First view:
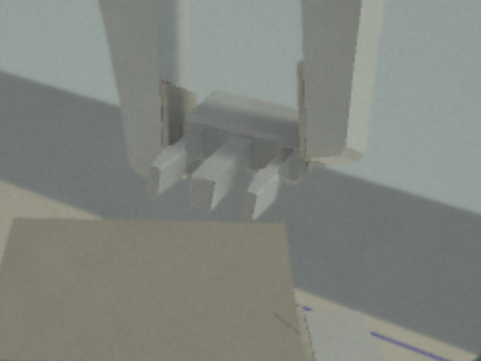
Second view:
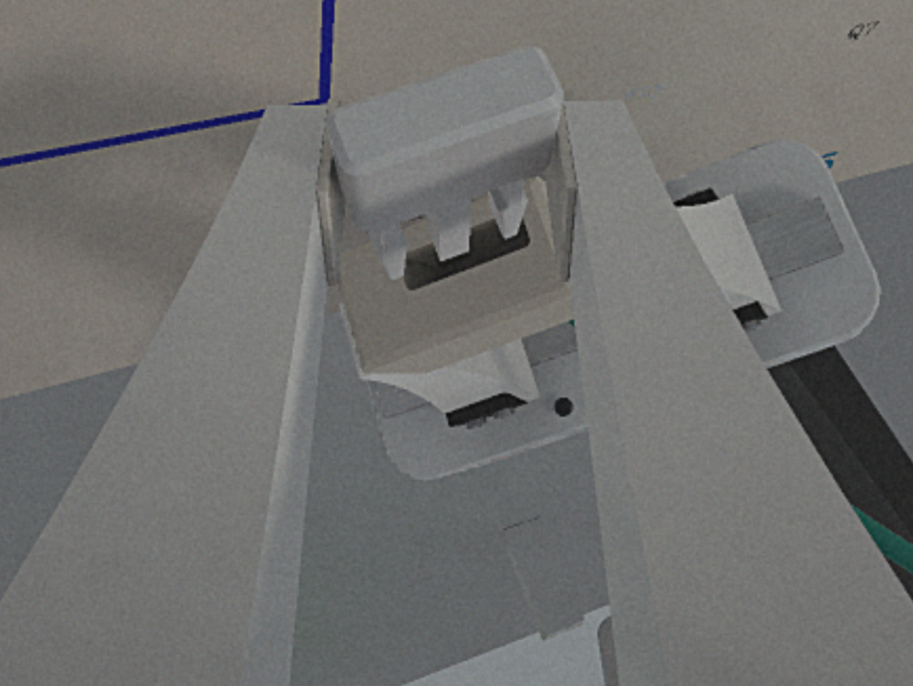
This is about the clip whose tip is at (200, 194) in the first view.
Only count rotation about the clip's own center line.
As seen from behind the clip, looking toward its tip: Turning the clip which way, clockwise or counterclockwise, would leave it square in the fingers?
Clockwise
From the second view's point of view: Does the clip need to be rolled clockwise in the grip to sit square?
Yes
